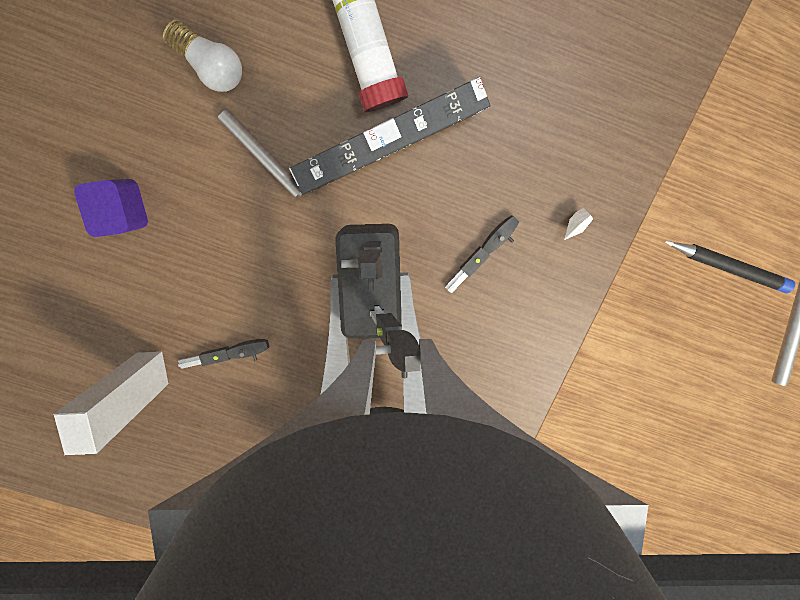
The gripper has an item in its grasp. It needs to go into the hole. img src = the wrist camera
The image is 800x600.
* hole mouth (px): (376, 311)
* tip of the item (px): (376, 312)
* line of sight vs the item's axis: 19 deg
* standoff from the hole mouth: 1.8 mm
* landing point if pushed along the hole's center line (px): (376, 311)
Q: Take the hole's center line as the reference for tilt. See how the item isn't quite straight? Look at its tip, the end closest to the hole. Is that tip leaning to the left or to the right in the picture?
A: Left
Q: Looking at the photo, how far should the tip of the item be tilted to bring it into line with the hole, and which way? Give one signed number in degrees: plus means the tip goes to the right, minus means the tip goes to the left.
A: 13°
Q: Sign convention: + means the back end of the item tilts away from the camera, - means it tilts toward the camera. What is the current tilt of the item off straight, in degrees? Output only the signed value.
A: -2
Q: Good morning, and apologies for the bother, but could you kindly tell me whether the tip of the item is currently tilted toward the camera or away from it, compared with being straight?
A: Away
